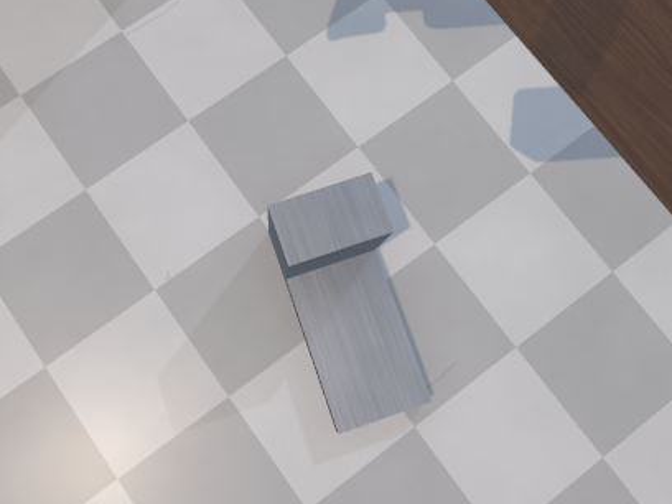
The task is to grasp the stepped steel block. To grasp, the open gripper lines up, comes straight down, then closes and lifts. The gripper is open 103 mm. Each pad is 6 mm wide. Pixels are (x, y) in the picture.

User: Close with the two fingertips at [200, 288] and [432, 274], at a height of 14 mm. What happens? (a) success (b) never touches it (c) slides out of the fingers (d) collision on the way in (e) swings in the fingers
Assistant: c
